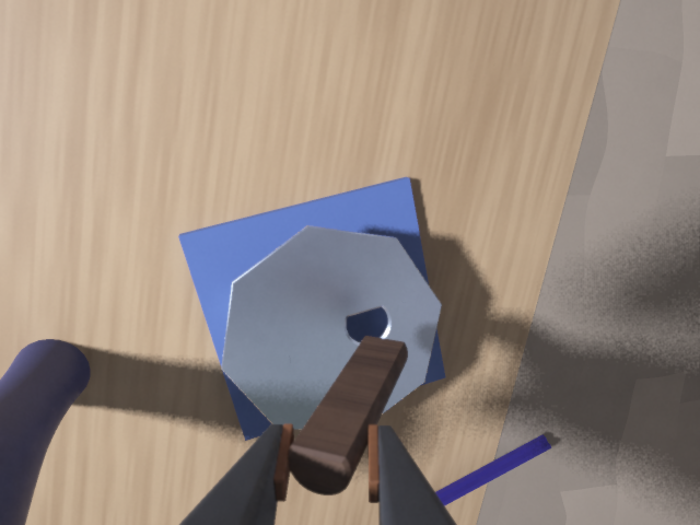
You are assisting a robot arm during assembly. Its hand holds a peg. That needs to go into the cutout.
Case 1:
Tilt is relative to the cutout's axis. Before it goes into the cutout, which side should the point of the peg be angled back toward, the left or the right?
It should be angled back toward the left.
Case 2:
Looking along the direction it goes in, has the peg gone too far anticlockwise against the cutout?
No
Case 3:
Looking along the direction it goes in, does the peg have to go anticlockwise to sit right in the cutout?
Yes
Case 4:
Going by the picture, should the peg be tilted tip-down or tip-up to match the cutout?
tip-down
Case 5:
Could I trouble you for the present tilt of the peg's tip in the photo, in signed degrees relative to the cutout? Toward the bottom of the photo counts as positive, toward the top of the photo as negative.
-4°
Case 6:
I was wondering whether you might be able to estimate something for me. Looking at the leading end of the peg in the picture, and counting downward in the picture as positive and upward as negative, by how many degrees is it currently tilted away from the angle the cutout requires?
-4°
